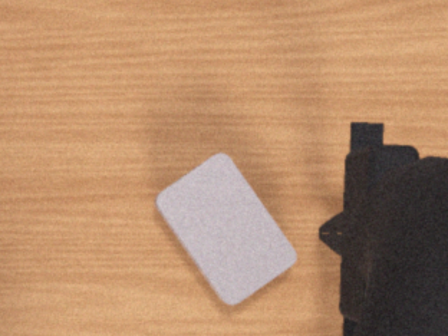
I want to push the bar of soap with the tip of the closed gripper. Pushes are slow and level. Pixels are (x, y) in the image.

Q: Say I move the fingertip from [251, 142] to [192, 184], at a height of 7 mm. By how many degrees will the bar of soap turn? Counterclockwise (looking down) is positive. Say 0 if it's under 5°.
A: 30
